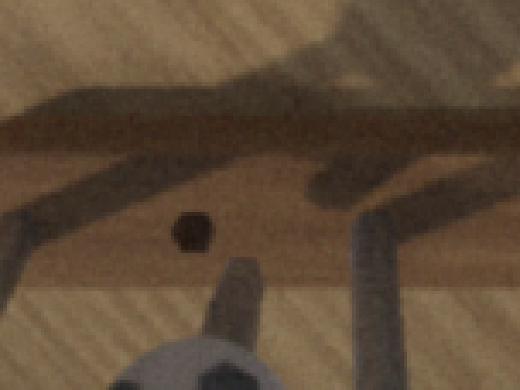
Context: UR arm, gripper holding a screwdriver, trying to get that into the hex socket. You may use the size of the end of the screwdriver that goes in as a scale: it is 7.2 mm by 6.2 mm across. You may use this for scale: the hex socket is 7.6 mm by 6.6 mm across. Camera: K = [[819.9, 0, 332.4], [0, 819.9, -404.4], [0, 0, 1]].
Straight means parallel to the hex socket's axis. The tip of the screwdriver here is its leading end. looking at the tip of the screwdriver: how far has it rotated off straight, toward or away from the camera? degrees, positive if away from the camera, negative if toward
+23°
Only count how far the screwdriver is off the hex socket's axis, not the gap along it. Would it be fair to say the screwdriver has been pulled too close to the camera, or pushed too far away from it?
pulled
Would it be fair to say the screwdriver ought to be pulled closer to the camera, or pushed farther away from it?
pushed
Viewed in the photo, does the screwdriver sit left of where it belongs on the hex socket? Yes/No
No
